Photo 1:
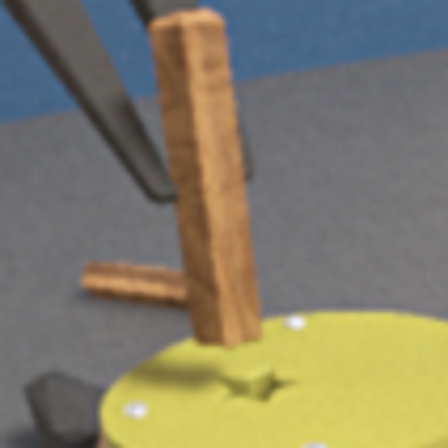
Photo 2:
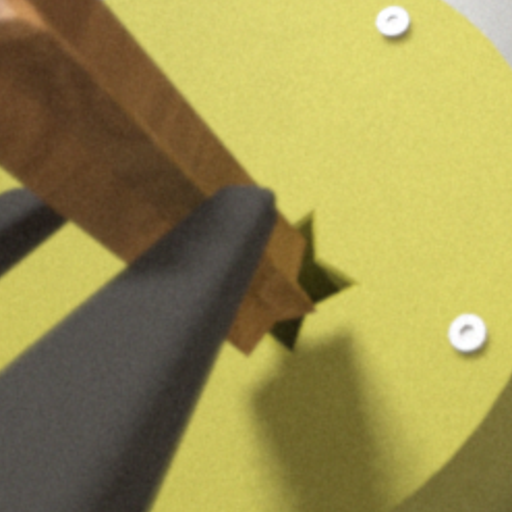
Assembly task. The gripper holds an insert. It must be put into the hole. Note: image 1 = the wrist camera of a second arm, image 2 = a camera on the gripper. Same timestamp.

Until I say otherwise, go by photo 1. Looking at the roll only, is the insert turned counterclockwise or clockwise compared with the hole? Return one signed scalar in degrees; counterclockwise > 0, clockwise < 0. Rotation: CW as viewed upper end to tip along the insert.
-18
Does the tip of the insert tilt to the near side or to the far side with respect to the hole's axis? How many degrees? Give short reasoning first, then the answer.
If it were straight, the insert would be seen about 70° from end-on
It's seen about 70° from end-on
Its upper end leans 70 - 70 = 0°
Answer: 0°
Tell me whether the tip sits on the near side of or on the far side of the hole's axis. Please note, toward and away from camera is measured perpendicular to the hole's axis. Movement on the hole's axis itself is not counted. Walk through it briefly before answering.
Photo 1: tip at [230, 341], hole at [253, 385]
Photo 2: tip at [262, 294], hole at [276, 284]
Let g be the gap along the axis, d the offset away from photo 1's camera, and s the offset to the right in photo 1
s ≈ -4.0 mm
In photo 1 it looks 10.7 mm out along the axis: 0.93 g + 0.38 d = 10.7
In photo 2 it looks 2.2 mm across the axis (down is positive): 0.98 d + 0.21 s = 2.2
Solving: g = 10.2 mm, d = 3.1 mm
Answer: far side
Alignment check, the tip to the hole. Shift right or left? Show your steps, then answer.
Tip at [230, 341], hole at [253, 385]
Gap along the axis ≈ 10.4 mm
Pushed straight in, it lands at [235, 383]
Its miss has a component of 17.5 px left
Scale that way ≈ 4.34 px/mm
Offset = 17.5 / 4.34 = 4.0 mm
Answer: right
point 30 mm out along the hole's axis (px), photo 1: [237, 261]
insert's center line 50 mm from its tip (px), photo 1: [201, 128]
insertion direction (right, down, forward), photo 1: [0.12, 0.93, 0.36]
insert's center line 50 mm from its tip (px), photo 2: [92, 134]
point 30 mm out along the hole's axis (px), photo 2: [199, 205]
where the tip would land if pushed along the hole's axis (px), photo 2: [286, 317]
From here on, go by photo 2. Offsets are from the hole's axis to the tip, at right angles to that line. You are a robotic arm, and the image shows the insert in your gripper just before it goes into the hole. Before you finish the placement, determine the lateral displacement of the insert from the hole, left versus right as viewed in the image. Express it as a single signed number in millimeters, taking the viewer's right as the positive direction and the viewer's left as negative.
+2.0 mm
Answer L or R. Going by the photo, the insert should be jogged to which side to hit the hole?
L
